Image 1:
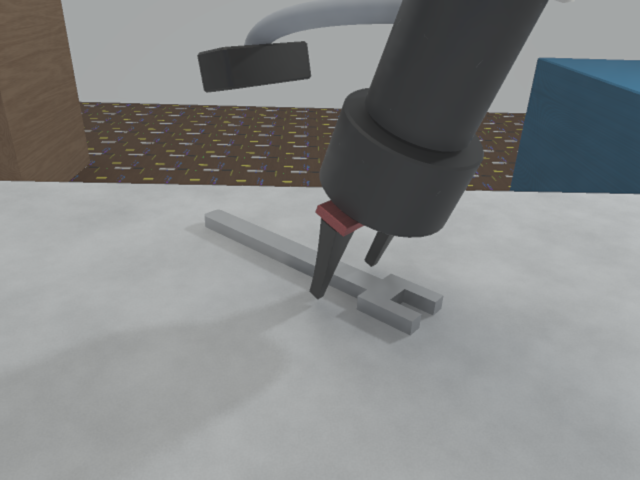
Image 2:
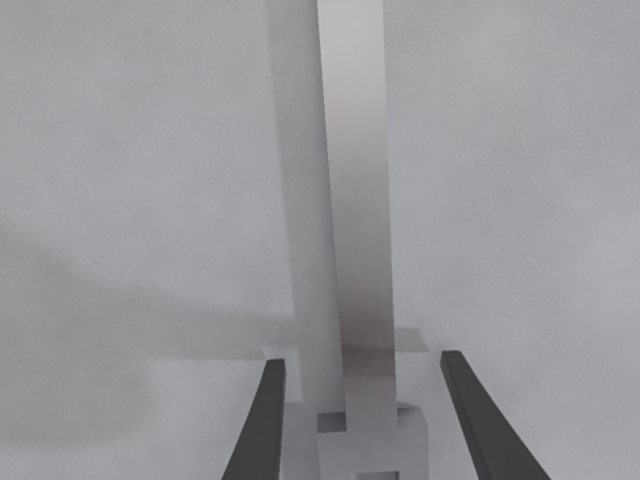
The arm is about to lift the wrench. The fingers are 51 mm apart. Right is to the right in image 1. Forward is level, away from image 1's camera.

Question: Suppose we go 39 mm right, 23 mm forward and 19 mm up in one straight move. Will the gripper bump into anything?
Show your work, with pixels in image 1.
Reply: Path of the gripper's tip: (344, 277) to (402, 237)
Height above the table: 6 mm to 25 mm
Nothing is in the way.
Answer: No
